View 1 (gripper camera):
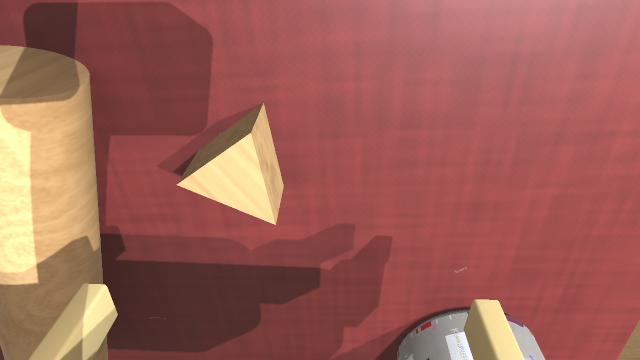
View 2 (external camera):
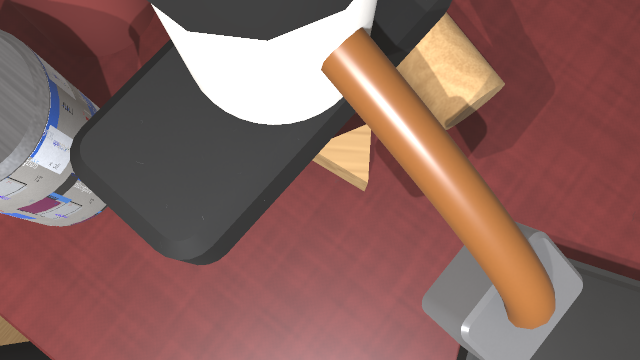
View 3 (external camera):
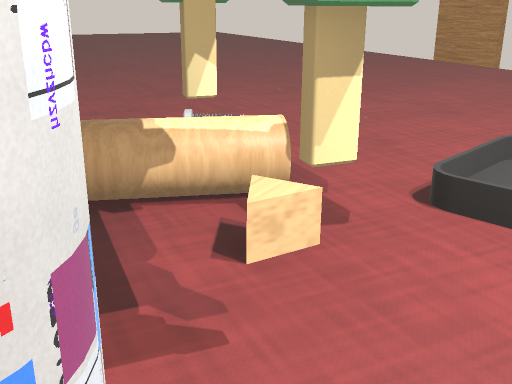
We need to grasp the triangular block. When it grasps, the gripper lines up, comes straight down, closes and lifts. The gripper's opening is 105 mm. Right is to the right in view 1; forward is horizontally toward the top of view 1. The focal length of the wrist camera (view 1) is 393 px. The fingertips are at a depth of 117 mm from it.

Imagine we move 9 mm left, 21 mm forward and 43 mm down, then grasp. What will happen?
It's held firmly, and lifts cleanly.

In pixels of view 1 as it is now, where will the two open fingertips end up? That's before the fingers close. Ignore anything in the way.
(128, 164) and (418, 174)

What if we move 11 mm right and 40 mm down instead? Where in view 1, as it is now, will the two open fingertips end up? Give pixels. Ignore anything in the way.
(192, 217) and (467, 227)

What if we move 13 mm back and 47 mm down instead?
(176, 230) and (428, 239)

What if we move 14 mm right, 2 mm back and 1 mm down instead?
(163, 301) and (512, 316)

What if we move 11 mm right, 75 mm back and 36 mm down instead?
(217, 347) and (437, 356)

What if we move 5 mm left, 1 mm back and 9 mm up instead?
(83, 326) and (458, 342)
